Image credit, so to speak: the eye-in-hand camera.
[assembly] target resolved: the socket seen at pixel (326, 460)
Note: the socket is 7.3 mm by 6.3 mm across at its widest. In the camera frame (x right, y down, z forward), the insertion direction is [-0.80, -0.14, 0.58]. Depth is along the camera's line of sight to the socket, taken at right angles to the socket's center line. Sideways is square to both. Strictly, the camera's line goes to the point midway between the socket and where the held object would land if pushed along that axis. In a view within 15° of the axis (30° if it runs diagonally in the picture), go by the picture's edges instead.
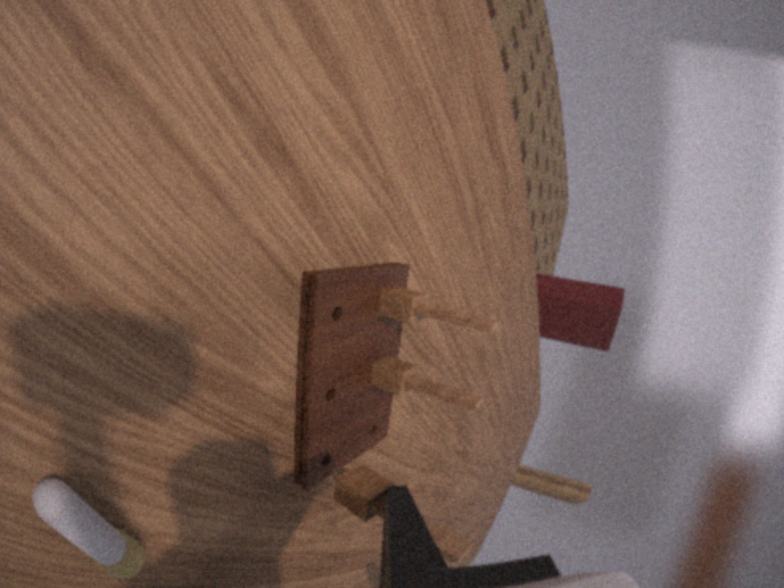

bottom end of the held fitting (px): [338, 474]
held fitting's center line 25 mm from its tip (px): [385, 506]
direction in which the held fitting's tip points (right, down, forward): [-0.73, -0.17, 0.66]
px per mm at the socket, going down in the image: 2.0
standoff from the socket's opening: 21.7 mm
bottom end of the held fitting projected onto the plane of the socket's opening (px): [300, 452]
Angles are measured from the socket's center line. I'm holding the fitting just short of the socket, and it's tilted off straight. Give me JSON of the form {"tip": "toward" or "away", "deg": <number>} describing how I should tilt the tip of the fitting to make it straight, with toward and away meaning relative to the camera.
{"tip": "toward", "deg": 3}
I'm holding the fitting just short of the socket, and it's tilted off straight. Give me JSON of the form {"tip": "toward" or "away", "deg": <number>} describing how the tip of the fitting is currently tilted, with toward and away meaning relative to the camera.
{"tip": "away", "deg": 3}
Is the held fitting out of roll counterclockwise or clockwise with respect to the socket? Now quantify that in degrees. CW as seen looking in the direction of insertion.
Hard to tell from this view: probably between 39° clockwise and 7° counterclockwise. A closer look or another angle would help.
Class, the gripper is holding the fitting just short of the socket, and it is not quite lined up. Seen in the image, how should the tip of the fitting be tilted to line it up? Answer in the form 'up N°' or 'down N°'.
down 5°
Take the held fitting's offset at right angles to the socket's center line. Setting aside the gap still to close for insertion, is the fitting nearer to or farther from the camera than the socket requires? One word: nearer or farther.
nearer
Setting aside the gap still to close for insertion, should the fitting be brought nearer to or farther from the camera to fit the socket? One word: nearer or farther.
farther
